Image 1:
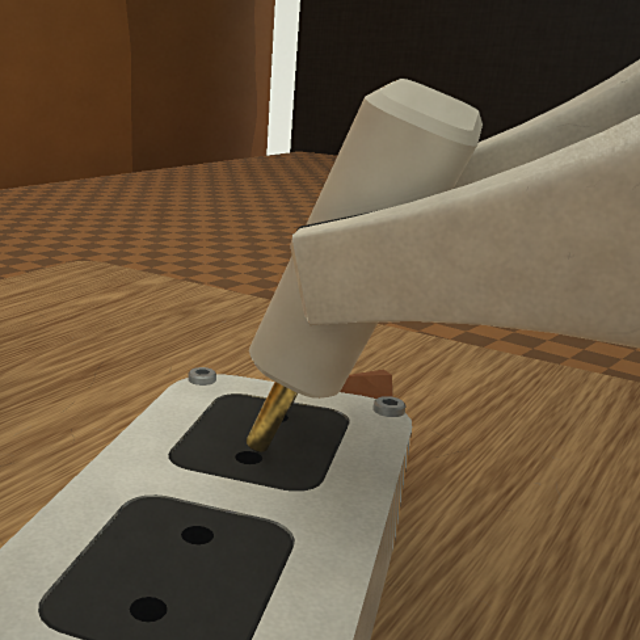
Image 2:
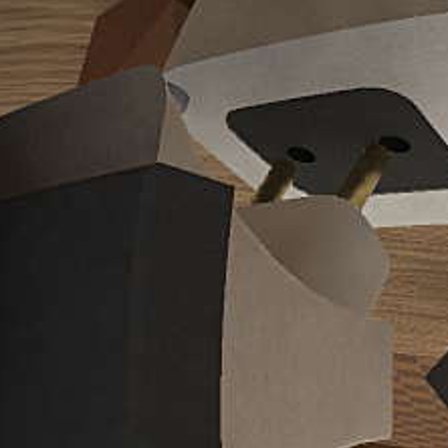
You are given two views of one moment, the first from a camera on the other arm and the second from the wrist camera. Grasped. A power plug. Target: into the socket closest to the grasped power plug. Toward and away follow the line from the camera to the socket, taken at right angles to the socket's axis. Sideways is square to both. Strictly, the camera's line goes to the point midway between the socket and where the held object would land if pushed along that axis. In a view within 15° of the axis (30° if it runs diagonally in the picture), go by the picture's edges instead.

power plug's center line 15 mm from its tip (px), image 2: (288, 227)
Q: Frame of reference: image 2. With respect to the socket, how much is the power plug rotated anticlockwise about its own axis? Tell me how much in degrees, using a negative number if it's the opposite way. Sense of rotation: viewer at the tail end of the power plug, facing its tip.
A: +1
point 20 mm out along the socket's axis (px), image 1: (268, 341)
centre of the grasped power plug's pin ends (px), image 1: (269, 423)
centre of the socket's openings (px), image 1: (263, 436)
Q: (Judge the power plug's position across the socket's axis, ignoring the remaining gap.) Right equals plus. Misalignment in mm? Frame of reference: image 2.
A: -1.9 mm
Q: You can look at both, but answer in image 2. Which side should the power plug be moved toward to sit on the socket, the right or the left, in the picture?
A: right
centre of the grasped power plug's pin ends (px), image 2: (330, 160)
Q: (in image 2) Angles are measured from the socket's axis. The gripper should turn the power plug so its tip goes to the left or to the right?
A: So the tip goes to the left.
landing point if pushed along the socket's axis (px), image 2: (334, 149)
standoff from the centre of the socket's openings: 1.9 mm
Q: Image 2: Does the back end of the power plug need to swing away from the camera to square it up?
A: Yes
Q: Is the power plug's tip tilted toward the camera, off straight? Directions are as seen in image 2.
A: No.
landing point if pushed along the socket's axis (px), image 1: (268, 432)
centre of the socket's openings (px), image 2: (346, 149)
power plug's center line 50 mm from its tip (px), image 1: (388, 190)
